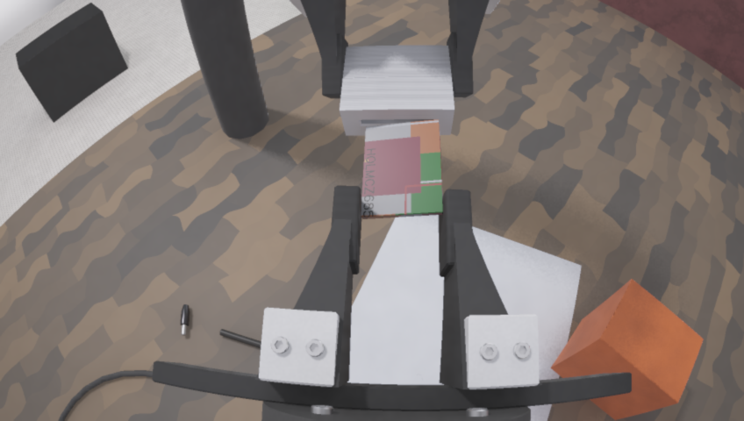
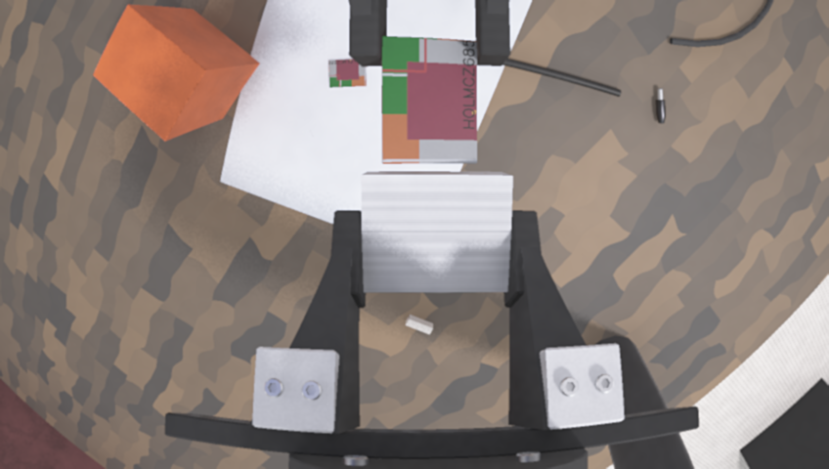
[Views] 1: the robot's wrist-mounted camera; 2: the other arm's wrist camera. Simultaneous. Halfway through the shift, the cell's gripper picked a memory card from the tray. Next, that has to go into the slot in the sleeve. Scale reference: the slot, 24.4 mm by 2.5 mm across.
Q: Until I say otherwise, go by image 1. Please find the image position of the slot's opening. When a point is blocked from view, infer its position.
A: (397, 122)
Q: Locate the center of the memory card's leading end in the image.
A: (402, 124)
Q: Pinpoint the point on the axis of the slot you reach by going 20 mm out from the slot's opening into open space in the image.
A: (396, 175)
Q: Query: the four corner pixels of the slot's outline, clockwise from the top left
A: (360, 121), (434, 120), (433, 124), (361, 125)
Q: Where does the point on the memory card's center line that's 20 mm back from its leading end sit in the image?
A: (402, 179)
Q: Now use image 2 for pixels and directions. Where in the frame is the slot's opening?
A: (436, 172)
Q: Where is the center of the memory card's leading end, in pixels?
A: (429, 163)
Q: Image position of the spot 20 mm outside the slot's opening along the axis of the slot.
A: (436, 95)
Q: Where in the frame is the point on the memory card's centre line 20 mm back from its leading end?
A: (429, 84)
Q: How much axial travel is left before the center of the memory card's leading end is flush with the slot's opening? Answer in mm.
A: 2.5 mm
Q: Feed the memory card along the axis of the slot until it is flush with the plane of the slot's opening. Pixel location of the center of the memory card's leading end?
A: (429, 173)
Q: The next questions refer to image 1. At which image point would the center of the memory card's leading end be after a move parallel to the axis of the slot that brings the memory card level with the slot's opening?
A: (402, 118)
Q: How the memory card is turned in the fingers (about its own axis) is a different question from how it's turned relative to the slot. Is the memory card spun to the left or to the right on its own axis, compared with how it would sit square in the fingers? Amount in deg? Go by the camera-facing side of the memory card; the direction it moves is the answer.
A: Left, 14 degrees
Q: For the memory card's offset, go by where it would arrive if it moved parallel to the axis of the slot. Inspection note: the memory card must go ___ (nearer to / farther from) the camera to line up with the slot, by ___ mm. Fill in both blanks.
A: Farther from, 2.7 mm
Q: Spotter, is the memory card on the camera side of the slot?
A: Yes
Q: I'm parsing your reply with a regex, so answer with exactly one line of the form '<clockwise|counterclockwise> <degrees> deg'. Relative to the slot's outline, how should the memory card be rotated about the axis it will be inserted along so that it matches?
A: clockwise 10 deg
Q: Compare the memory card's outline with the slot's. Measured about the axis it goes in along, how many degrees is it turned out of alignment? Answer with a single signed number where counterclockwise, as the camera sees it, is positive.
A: +10 degrees
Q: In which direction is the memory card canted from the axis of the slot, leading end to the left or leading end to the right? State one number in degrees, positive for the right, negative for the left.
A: 0
